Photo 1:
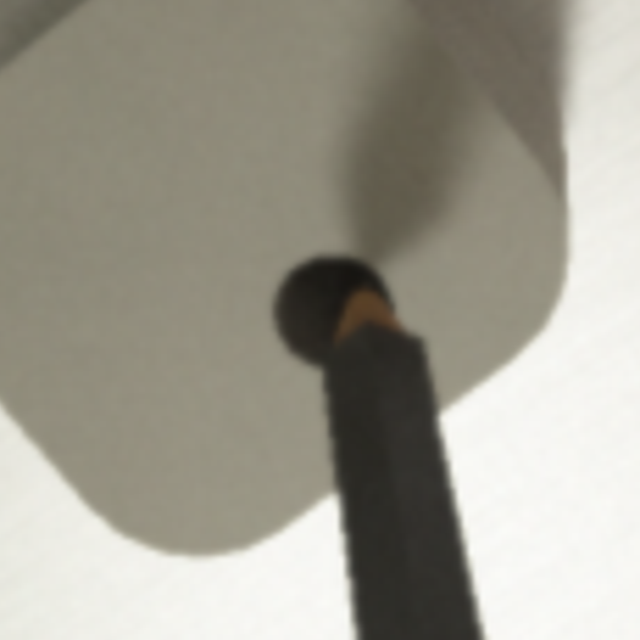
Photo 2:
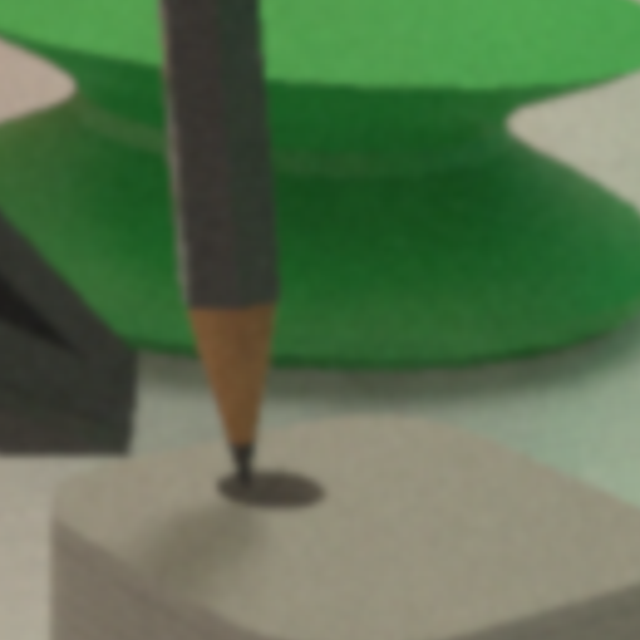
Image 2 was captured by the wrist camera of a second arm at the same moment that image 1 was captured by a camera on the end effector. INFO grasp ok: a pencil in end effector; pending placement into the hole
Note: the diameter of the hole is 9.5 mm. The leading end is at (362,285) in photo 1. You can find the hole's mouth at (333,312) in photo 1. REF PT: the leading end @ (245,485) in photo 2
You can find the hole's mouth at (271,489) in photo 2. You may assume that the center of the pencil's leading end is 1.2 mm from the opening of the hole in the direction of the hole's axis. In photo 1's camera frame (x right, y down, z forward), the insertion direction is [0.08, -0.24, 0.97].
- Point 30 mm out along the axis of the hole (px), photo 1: (301,462)
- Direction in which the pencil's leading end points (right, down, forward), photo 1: [-0.05, -0.33, 0.94]
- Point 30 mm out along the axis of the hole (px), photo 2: (293,132)
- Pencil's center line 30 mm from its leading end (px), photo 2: (217,115)
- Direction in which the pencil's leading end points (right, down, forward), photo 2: [0.04, 0.91, 0.42]
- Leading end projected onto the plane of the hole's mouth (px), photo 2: (244,499)
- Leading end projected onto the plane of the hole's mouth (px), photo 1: (363,280)
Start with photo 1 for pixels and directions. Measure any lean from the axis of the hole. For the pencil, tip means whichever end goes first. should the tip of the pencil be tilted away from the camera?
yes
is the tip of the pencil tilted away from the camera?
no
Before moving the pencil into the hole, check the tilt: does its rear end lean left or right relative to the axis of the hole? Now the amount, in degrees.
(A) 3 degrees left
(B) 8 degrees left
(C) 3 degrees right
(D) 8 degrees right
D
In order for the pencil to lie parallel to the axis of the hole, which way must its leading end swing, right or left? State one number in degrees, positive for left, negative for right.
-8
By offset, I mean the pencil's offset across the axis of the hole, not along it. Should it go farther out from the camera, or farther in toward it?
Farther out from the camera, 3 mm.
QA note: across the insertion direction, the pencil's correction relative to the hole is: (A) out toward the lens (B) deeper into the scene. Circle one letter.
B
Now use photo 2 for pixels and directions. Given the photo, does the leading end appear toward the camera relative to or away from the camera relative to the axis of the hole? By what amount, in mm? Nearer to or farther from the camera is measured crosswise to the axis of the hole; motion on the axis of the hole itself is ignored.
Toward, 3 mm
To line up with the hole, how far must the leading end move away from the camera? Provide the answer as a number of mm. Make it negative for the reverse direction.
3
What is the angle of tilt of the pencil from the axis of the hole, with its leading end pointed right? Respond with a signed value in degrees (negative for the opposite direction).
7
